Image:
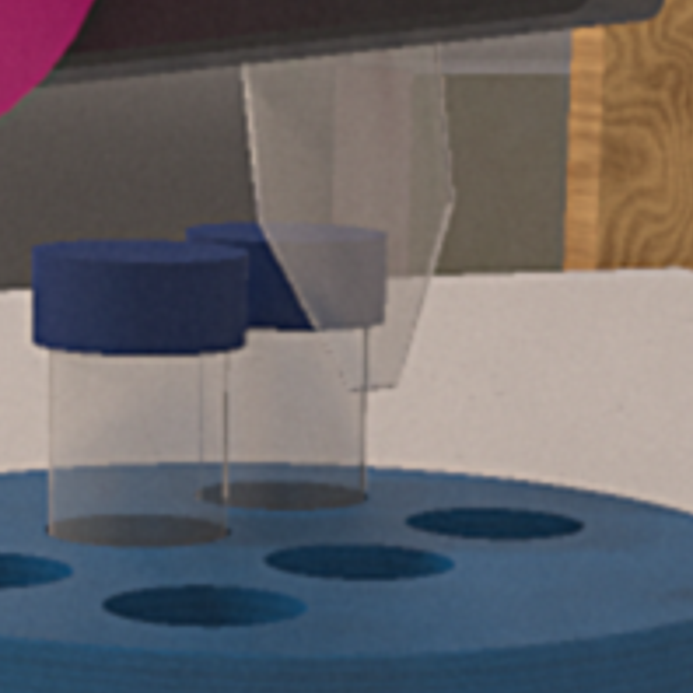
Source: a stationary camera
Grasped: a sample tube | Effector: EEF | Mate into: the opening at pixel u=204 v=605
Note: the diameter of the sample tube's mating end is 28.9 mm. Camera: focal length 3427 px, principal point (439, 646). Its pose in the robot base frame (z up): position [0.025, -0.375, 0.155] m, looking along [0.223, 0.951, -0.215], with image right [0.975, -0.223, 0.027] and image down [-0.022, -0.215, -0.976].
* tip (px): (373, 388)
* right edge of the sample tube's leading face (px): (397, 386)
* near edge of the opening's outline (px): (201, 627)
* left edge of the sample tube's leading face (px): (349, 390)
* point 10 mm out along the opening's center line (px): (205, 538)
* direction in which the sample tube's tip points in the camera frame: [0.10, 0.99, 0.13]
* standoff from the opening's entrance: 31 mm
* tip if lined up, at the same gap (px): (207, 396)
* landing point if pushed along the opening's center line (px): (368, 592)

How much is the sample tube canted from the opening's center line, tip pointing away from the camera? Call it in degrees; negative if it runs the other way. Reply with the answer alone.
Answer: -5

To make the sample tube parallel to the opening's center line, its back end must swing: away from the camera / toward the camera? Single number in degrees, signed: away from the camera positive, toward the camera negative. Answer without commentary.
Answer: -5

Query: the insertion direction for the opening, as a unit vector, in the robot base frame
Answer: [0.00, 0.00, -1.00]

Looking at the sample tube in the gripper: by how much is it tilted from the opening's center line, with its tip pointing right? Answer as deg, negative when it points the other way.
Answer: 7

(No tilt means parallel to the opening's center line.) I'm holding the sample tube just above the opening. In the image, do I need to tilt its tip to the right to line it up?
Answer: No

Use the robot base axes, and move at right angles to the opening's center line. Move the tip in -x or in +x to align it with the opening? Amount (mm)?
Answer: 26 mm -x

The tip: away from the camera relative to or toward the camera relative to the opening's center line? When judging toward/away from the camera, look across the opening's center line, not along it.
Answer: away

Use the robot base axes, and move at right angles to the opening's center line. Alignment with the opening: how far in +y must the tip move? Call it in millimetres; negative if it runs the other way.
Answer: -7

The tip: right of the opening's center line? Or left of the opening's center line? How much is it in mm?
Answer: 24 mm right

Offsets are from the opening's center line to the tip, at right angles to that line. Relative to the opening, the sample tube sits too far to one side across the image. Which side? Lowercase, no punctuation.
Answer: right

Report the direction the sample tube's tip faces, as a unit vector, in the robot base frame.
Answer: [0.10, -0.11, -0.99]
